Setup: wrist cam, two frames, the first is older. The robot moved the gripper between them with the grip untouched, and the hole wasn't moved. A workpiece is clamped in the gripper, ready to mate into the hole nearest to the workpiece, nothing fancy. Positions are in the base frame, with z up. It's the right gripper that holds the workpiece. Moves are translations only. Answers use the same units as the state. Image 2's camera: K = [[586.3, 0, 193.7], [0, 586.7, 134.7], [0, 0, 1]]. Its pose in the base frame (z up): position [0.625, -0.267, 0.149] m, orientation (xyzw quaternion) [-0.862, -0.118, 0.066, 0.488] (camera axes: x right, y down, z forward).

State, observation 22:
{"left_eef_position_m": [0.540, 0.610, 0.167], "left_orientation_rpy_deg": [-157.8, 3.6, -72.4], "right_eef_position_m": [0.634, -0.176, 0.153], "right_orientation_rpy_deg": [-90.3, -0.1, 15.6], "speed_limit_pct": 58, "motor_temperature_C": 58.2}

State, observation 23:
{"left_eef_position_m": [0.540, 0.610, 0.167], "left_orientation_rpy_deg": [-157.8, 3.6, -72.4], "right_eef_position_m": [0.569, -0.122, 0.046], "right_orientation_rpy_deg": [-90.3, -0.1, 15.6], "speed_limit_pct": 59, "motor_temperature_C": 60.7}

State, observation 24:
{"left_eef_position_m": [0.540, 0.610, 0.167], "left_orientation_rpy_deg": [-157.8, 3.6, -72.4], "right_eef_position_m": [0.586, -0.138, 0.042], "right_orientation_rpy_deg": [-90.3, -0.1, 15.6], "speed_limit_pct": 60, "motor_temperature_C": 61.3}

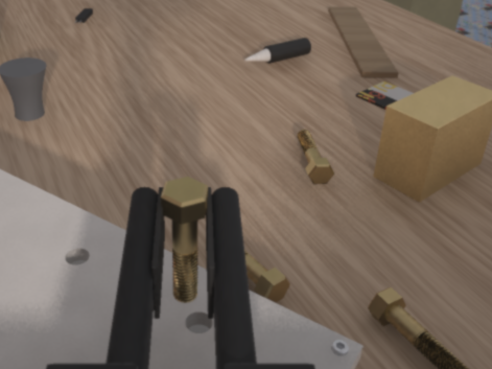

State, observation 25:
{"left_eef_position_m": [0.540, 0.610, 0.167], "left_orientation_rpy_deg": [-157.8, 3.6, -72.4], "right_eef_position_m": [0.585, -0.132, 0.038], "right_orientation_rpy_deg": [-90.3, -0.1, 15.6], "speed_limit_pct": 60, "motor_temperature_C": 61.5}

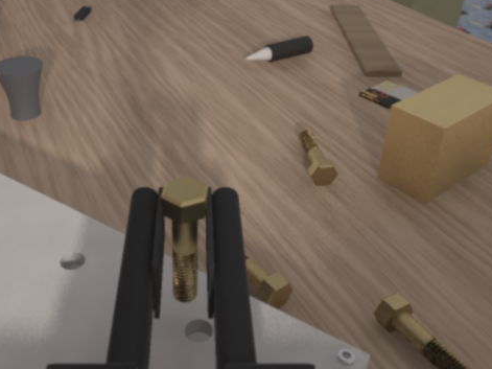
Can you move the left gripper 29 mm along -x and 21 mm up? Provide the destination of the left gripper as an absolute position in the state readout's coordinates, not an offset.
[0.511, 0.610, 0.188]
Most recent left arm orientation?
[-157.8, 3.6, -72.4]
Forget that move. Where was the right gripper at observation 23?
[0.569, -0.122, 0.046]
